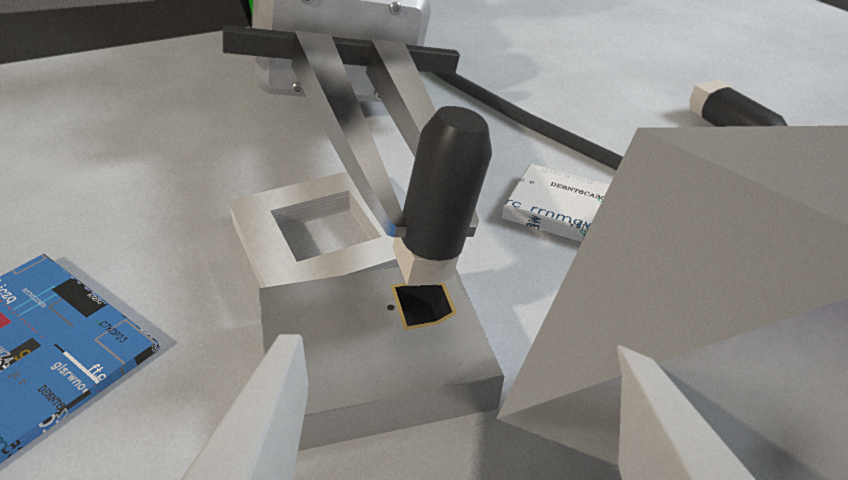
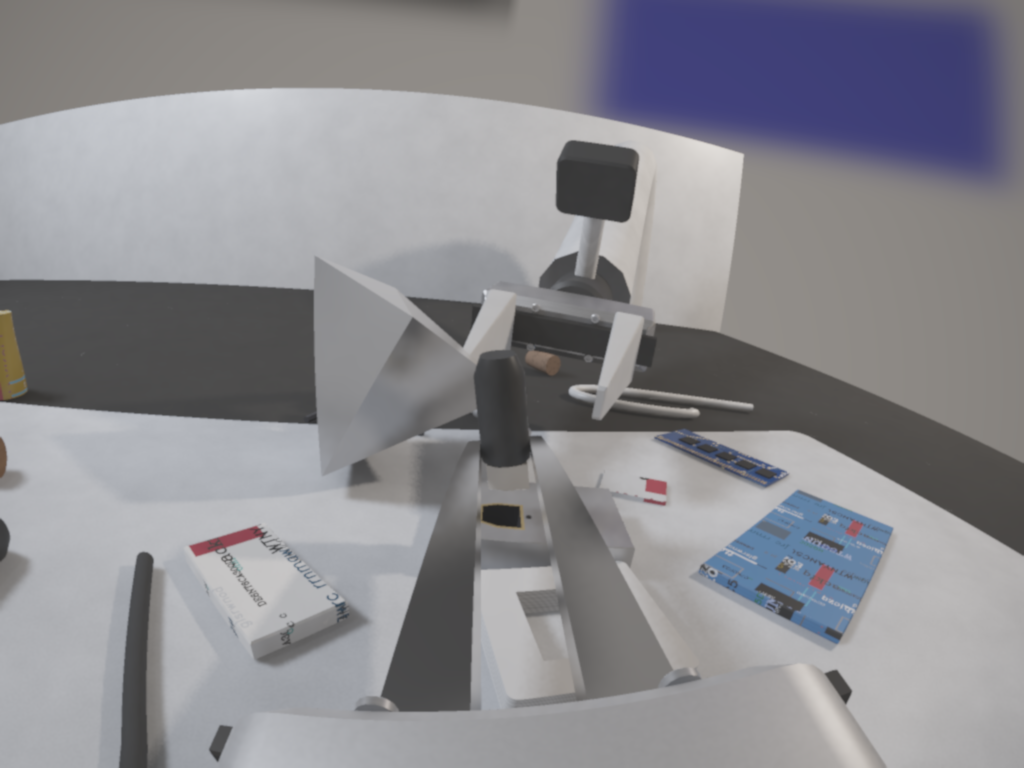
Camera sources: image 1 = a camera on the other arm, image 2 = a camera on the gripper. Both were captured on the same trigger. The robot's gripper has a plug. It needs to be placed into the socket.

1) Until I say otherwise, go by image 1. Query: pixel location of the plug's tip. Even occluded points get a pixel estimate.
(422, 266)

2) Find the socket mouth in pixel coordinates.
(424, 302)

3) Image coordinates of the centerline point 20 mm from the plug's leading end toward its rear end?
(439, 204)

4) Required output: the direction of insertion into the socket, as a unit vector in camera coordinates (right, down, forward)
[-0.03, 0.77, 0.64]

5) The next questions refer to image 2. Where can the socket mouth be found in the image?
(501, 515)

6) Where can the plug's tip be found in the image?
(508, 480)

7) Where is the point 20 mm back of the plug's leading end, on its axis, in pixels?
(503, 425)

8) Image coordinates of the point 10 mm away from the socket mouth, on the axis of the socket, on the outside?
(504, 489)

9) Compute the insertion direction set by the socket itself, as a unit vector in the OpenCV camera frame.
[-0.12, 0.96, 0.24]

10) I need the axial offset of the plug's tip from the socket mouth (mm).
14

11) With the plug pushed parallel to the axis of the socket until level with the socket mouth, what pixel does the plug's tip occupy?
(503, 515)

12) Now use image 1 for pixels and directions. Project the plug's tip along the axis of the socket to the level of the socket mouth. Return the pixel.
(421, 302)

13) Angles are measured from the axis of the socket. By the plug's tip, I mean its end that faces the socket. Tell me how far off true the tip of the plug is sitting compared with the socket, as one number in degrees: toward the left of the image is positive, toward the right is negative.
10.0°

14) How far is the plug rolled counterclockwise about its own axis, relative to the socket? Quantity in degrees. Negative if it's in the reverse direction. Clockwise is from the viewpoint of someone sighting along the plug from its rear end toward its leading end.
1.5

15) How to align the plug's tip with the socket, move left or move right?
right

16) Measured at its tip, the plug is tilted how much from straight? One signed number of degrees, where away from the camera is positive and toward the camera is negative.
-4.3°

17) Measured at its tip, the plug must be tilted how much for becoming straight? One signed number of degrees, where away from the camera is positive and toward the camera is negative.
+4.3°

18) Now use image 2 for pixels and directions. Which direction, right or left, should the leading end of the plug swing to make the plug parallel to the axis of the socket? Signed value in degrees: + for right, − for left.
-10.8
